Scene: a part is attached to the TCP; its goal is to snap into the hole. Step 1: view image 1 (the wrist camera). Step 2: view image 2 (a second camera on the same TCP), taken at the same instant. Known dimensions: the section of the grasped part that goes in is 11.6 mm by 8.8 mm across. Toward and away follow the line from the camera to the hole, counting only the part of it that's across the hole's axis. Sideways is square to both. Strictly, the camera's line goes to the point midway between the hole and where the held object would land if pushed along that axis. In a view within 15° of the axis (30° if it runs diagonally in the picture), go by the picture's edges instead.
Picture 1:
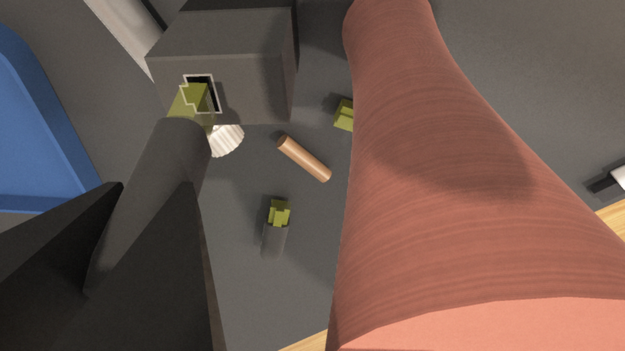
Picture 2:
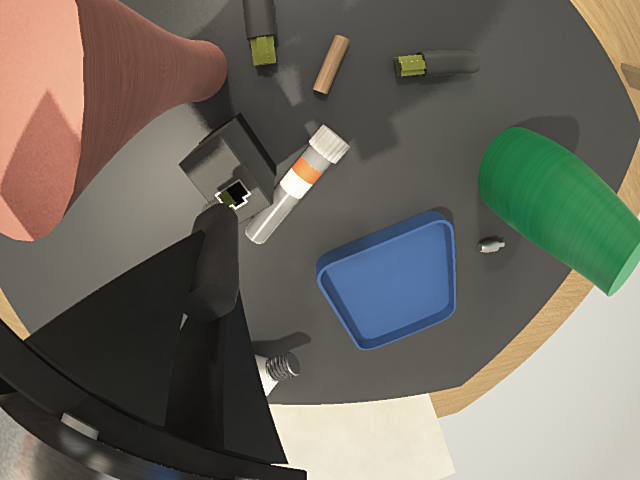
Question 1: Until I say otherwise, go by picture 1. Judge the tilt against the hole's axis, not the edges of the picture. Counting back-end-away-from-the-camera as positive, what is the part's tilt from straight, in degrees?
7.4 degrees

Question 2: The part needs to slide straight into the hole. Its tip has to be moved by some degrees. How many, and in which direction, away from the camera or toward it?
7.4 degrees, away from the camera.

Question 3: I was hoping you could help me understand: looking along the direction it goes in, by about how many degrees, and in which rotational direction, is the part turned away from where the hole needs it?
2.7° clockwise

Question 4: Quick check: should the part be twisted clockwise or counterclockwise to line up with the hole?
counterclockwise

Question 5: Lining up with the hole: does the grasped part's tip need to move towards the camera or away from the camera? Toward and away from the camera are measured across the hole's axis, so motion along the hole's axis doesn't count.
away

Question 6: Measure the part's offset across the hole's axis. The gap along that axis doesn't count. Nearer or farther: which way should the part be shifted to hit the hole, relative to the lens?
Farther

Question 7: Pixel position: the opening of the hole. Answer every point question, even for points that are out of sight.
(203, 94)

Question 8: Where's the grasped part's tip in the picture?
(200, 99)

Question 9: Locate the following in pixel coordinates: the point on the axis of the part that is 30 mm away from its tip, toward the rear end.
(166, 187)

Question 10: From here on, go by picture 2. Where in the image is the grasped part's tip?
(219, 203)

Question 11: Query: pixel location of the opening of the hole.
(232, 194)

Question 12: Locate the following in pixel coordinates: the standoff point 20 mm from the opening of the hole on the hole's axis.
(224, 218)

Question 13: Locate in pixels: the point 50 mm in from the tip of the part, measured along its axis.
(208, 290)

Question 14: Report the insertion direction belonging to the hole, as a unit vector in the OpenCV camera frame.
[-0.13, -0.58, 0.81]

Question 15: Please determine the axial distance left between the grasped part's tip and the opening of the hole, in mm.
8.5 mm

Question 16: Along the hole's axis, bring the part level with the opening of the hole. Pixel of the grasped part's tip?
(223, 194)

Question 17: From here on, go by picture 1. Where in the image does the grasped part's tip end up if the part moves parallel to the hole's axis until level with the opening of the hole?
(208, 83)

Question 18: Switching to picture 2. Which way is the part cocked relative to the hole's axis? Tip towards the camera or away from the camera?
away

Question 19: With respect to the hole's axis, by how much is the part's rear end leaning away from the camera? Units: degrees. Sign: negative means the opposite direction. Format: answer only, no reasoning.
-5.2
